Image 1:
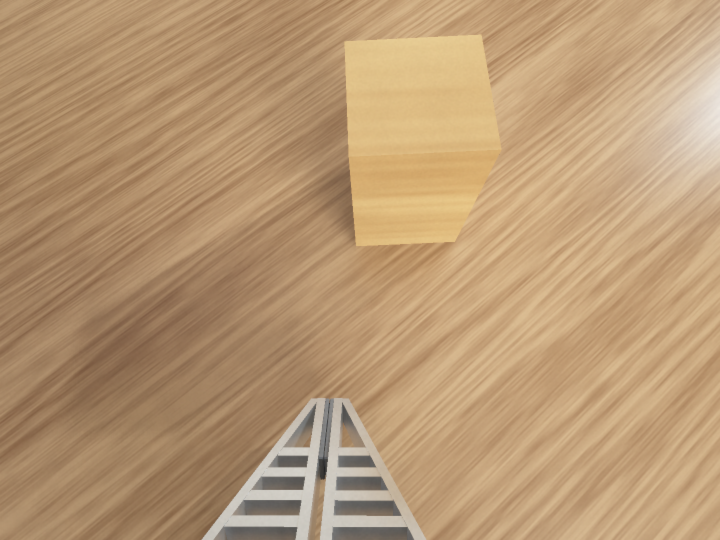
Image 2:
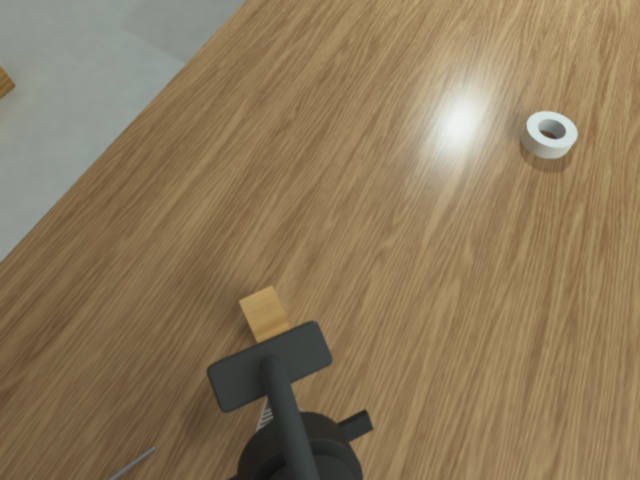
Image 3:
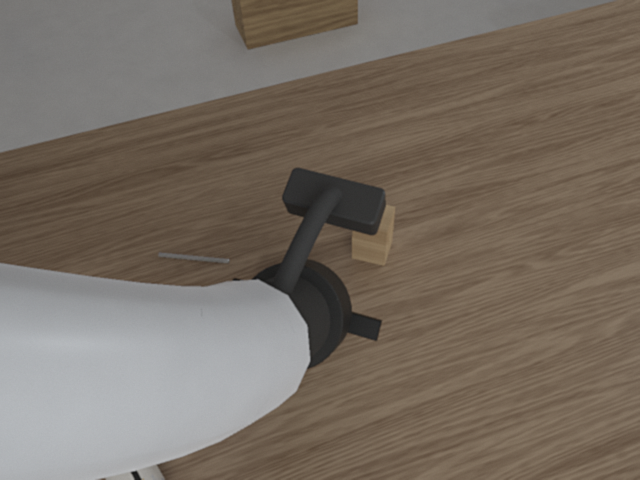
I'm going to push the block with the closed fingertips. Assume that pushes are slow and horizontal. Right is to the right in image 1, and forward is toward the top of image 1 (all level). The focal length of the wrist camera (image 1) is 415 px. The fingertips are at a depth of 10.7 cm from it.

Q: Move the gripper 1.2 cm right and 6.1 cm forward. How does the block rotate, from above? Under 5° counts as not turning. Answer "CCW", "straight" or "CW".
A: CW

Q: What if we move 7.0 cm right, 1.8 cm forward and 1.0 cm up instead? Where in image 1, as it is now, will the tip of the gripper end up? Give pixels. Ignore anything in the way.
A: [616, 330]

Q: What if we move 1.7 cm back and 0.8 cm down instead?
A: [331, 475]

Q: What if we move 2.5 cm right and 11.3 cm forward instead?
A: [411, 61]
